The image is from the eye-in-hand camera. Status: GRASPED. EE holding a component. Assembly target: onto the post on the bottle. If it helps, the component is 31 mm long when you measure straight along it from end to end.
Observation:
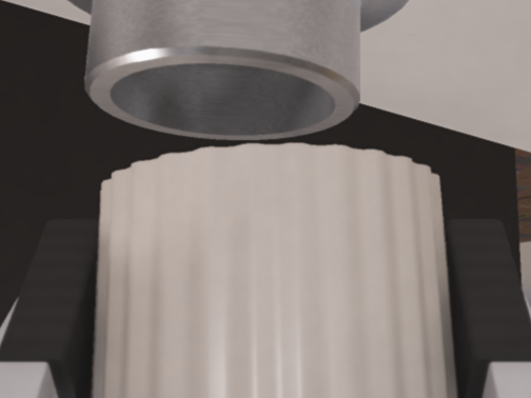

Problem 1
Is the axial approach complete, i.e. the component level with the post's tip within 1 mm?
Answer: no

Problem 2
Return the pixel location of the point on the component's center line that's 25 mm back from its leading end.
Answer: (276, 389)

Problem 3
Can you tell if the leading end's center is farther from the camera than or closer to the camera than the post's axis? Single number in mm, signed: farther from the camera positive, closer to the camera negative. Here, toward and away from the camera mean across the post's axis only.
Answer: -4.9

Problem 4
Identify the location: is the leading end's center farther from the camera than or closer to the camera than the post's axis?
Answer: closer

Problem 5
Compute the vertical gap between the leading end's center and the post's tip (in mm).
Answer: 13.8 mm

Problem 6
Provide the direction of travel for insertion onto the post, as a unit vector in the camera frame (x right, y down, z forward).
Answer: [0.02, -0.96, 0.27]

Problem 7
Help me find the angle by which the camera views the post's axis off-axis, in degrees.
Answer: 72°

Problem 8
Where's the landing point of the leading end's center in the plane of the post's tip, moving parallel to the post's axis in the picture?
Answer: (275, 95)

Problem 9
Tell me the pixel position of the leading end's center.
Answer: (272, 193)

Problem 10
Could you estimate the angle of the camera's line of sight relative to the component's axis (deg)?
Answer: 76°

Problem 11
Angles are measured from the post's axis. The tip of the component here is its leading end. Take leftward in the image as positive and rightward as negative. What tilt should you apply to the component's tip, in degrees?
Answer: -3°

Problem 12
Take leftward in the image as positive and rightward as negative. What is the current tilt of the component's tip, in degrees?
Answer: 3°

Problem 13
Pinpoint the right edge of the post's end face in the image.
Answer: (353, 109)

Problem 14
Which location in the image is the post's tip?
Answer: (224, 104)

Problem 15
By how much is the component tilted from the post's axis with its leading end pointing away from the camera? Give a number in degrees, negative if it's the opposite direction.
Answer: 2
